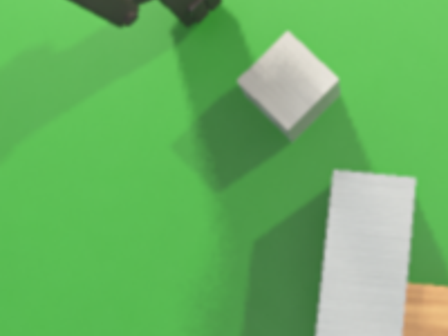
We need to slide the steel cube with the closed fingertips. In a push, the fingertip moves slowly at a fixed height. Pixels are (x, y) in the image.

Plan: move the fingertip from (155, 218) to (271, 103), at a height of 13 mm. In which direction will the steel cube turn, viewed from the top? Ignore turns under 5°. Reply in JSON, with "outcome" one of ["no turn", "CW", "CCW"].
{"outcome": "no turn"}
